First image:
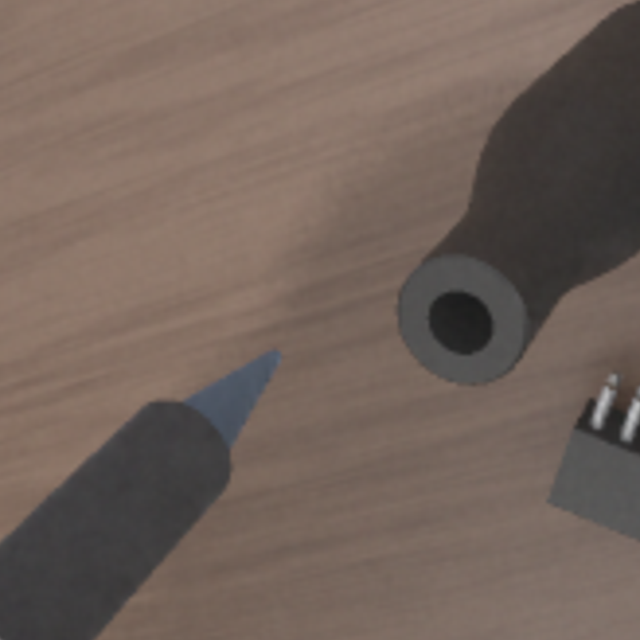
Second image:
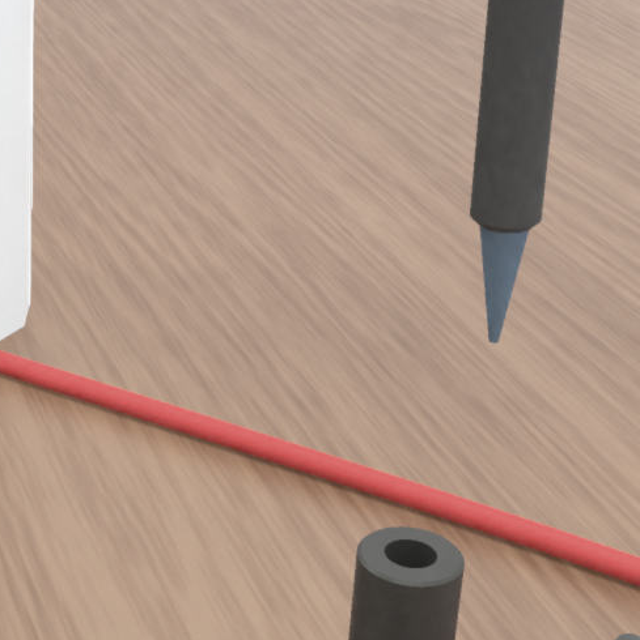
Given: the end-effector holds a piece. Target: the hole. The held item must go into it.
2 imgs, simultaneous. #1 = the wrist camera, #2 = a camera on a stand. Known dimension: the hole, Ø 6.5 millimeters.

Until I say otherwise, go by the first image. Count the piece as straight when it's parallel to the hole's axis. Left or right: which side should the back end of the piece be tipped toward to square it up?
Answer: Right
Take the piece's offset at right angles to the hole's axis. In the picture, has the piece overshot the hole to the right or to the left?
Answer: It has overshot to the left.
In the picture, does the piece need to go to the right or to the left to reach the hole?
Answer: It needs to go to the right.
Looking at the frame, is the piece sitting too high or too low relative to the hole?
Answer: Too high
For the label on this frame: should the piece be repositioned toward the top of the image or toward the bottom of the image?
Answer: Bottom
